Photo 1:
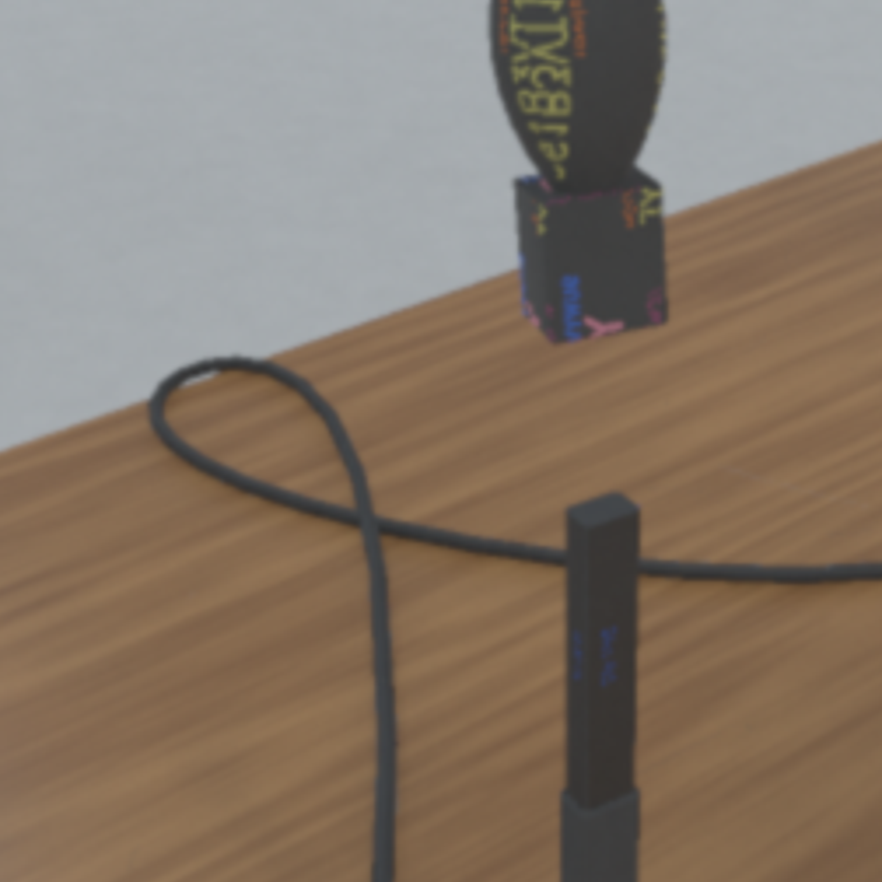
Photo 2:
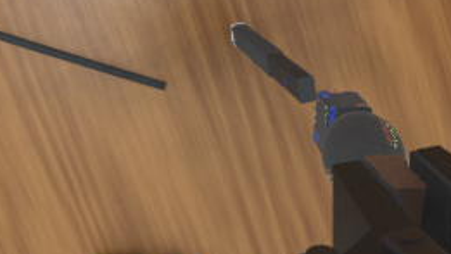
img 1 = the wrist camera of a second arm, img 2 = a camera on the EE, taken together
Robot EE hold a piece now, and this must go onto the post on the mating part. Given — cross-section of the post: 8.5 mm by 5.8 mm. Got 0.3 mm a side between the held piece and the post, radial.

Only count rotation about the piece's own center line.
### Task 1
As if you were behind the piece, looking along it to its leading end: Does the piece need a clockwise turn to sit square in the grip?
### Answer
no
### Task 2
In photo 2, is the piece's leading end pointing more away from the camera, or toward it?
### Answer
away
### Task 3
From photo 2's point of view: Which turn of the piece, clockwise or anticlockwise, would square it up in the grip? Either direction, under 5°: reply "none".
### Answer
anticlockwise
